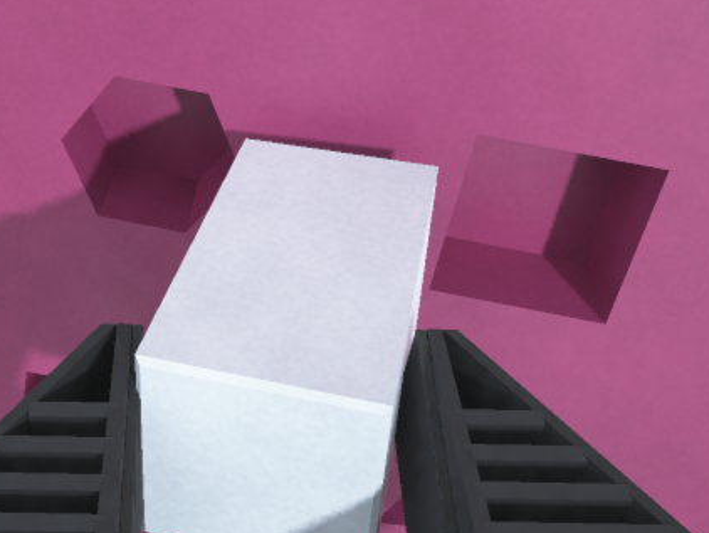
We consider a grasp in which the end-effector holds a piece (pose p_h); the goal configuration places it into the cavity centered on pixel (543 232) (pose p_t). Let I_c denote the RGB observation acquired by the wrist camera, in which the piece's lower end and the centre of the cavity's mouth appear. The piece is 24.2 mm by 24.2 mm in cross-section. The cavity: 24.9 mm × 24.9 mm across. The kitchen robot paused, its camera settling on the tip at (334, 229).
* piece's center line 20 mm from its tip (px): (303, 323)
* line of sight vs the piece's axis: 34.9 degrees
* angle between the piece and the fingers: 22.6 degrees
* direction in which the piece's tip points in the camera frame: [0.28, -0.49, 0.82]
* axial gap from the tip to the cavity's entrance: 6.6 mm
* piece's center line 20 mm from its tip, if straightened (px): (331, 320)
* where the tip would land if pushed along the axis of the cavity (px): (334, 204)
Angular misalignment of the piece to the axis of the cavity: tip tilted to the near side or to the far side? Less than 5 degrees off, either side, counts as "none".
none
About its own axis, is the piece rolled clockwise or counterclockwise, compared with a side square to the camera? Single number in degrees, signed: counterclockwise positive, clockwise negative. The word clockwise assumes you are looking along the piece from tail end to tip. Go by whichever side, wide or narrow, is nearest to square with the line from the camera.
10.7
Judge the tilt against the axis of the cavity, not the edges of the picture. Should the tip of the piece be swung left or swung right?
It should be swung left.
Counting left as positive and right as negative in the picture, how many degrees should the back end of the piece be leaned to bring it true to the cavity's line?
-9.5°
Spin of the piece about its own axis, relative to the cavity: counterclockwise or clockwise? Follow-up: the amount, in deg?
7.7 degrees counterclockwise
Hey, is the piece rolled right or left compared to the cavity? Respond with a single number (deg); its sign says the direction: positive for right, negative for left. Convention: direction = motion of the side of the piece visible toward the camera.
-7.7
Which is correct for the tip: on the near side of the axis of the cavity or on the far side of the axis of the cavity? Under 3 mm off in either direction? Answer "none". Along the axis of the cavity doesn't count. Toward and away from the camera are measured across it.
near side
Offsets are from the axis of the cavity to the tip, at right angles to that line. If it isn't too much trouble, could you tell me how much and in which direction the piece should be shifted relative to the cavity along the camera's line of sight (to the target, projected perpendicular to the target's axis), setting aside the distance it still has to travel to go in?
8.4 mm away from the camera
